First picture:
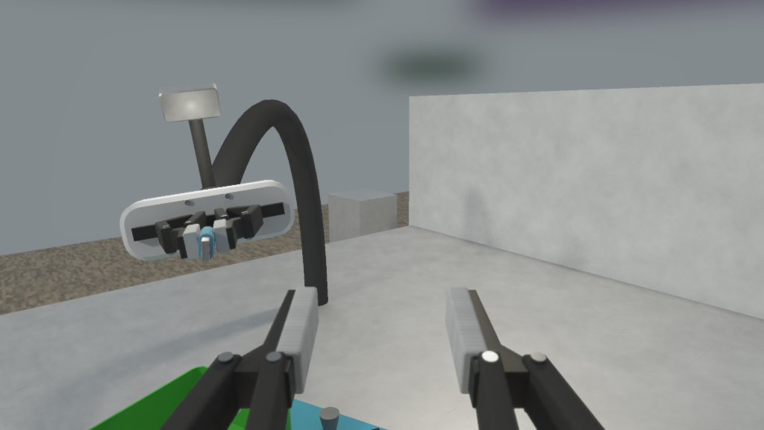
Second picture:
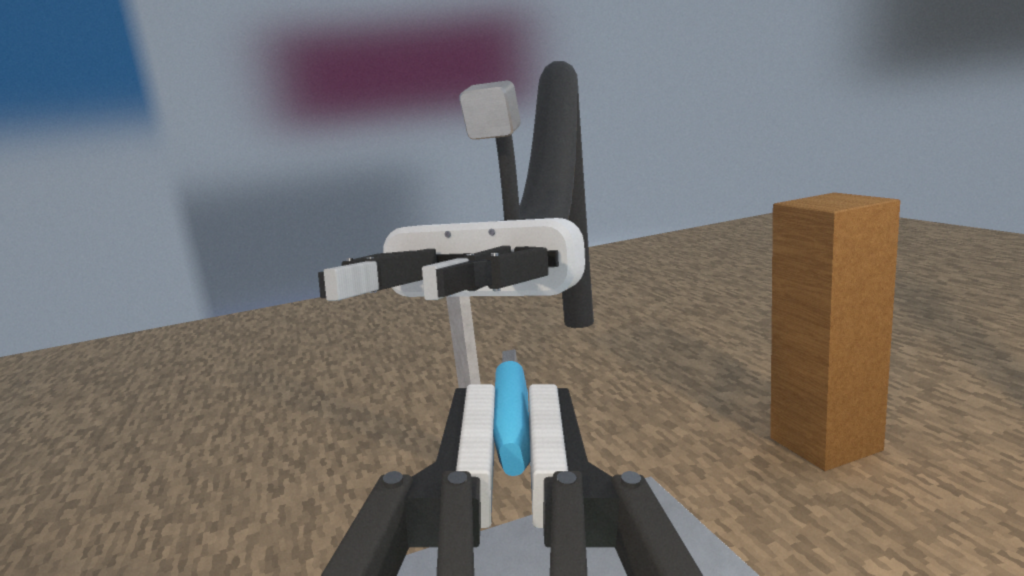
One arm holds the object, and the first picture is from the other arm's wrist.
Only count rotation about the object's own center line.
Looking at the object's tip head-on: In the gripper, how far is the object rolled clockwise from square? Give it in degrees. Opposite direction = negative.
11
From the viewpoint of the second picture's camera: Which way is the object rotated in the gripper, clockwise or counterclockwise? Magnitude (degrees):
Counterclockwise, 11°
